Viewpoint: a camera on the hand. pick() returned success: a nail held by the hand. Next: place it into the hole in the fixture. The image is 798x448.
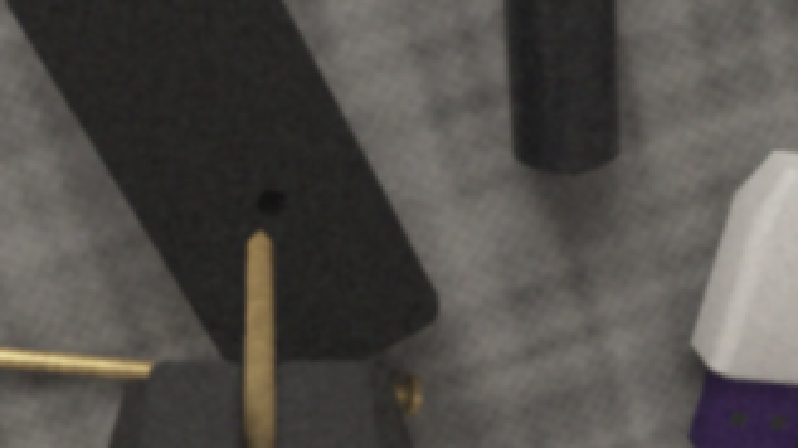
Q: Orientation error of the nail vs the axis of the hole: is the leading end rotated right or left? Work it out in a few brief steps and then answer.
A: Leading end at (260, 232)
30 mm back along its center line: (260, 390)
If it were straight, that would be at (307, 389)
The difference has a component of 45.4 px left
At about 13.13 px/mm, that's 45.4 / 13.13 = 3.5 mm
Its rear end leans asin(3.5 / 30) = 7° that way, so its leading end points right
Answer: right

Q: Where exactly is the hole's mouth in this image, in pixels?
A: (272, 203)

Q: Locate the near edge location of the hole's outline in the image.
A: (268, 190)

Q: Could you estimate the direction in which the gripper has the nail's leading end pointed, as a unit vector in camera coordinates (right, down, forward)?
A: [0.00, -0.39, 0.92]

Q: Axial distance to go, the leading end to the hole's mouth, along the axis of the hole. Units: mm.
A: 6.1 mm

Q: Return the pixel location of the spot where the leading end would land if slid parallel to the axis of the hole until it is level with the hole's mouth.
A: (252, 206)
